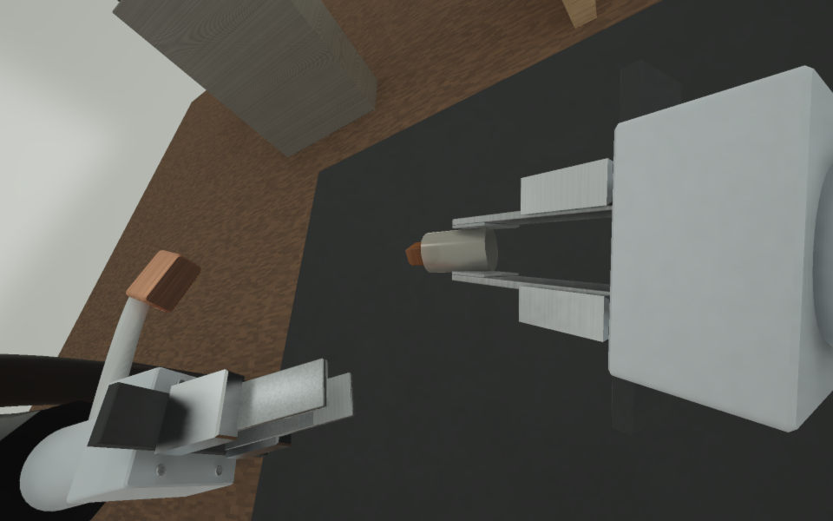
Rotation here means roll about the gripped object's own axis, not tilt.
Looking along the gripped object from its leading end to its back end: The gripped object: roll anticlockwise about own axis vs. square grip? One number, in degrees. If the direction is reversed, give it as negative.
-21.6
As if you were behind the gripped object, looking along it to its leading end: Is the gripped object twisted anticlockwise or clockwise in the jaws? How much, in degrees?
Anticlockwise, 21.6 degrees
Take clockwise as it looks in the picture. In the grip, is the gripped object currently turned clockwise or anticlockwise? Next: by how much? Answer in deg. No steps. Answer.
Anticlockwise, 21.6 degrees
